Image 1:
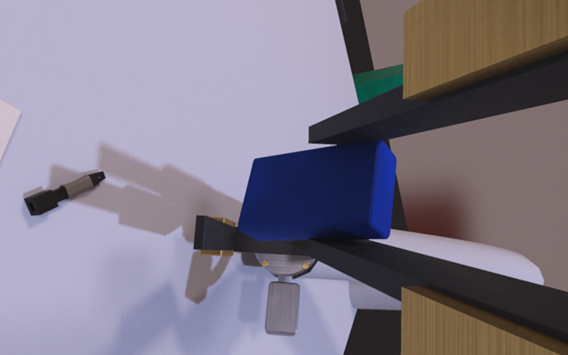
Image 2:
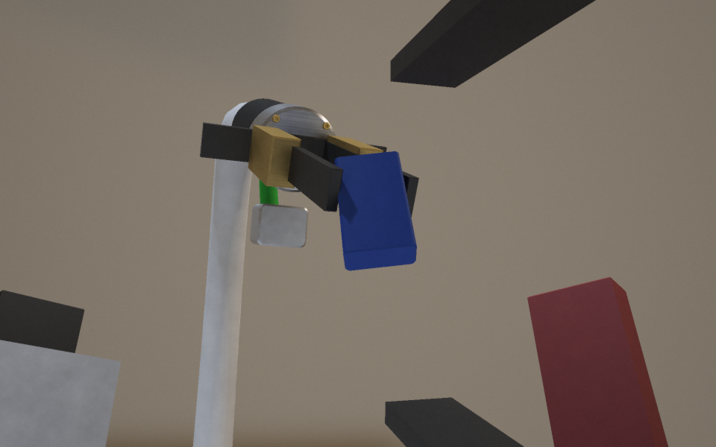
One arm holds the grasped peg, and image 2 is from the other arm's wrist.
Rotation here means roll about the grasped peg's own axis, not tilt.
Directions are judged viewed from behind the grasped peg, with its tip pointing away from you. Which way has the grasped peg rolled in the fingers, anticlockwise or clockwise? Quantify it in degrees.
24° clockwise
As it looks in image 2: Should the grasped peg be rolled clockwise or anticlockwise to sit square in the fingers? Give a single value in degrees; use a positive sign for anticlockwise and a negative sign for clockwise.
-24
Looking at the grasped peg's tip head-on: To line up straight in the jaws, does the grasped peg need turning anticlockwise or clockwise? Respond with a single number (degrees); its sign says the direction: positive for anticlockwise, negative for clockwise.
-24
